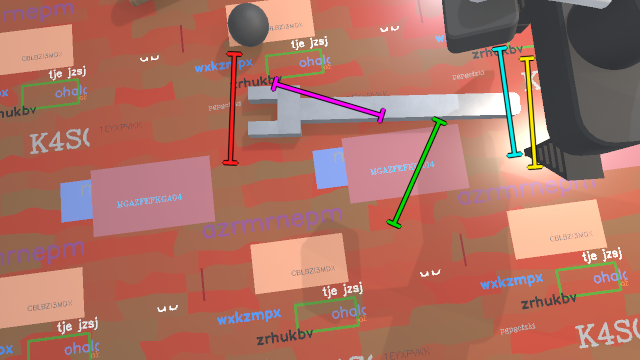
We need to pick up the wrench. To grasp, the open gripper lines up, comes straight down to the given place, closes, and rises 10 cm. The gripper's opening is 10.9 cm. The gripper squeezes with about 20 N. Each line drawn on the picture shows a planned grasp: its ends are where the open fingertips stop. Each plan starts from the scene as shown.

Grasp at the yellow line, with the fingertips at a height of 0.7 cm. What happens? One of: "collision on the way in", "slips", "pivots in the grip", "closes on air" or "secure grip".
closes on air

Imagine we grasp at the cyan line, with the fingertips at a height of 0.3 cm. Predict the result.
It swings in the fingers, since they grip too far from its center of mass.
